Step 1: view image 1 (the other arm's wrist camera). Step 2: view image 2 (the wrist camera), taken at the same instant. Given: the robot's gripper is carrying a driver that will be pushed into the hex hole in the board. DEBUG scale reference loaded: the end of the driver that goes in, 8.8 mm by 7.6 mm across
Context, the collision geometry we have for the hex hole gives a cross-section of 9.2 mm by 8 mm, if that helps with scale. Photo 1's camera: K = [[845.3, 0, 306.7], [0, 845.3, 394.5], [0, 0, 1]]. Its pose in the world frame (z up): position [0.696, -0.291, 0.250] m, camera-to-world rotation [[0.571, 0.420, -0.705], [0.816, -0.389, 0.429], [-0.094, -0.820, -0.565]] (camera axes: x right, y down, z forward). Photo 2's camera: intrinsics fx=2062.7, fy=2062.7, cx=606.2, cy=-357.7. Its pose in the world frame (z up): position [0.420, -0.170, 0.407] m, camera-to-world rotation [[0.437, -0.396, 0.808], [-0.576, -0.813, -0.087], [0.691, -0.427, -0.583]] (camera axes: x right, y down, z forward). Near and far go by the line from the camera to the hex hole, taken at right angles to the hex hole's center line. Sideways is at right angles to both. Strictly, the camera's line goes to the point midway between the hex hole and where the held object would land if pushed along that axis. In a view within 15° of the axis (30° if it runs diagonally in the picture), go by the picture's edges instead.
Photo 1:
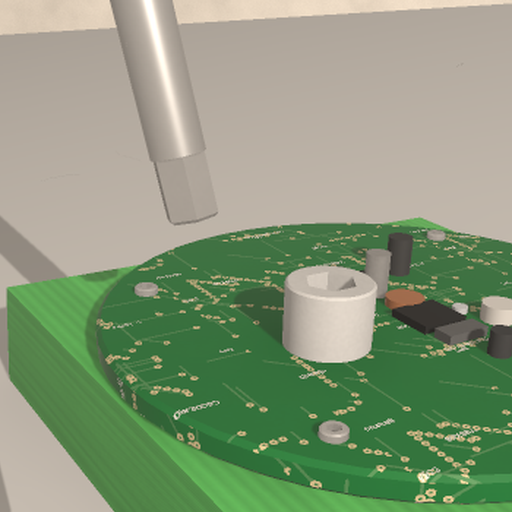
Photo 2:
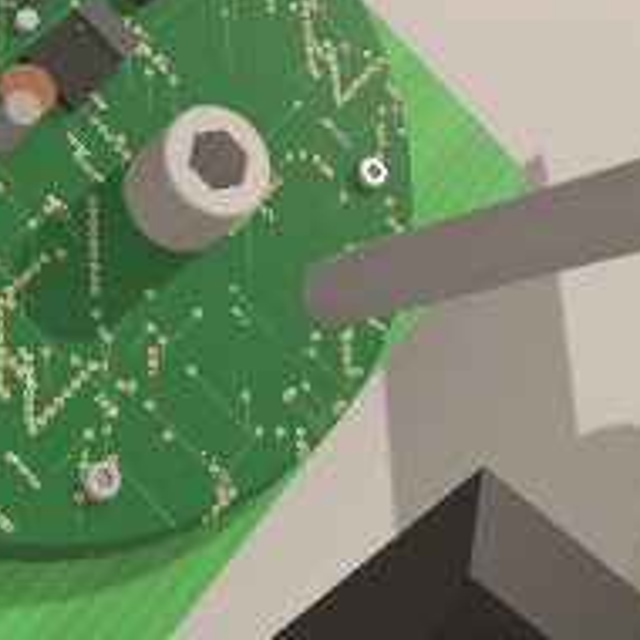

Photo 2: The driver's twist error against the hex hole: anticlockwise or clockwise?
The twist error is anticlockwise.
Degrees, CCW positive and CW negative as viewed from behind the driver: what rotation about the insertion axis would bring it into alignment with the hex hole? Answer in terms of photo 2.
-12°
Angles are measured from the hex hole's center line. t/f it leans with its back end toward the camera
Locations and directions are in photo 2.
true
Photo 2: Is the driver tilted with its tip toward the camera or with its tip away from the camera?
It's tilted 11° with its tip away from the camera.
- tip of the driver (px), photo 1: x=193, y=219
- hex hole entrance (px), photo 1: x=331, y=281
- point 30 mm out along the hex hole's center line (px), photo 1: x=344, y=95
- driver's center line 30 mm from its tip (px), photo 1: x=144, y=14
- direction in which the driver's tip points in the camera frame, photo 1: [0.18, 0.90, 0.39]
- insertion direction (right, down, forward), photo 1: [-0.05, 0.88, 0.48]
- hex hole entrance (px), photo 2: x=218, y=159
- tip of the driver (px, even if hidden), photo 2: x=329, y=291
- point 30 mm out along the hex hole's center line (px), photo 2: x=333, y=57
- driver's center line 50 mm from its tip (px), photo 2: x=546, y=231
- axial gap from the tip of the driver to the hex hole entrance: 10.8 mm
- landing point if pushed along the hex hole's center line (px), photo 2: x=286, y=324
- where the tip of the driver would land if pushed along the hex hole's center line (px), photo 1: x=194, y=283
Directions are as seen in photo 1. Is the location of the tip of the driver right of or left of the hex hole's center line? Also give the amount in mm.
left, 22.7 mm
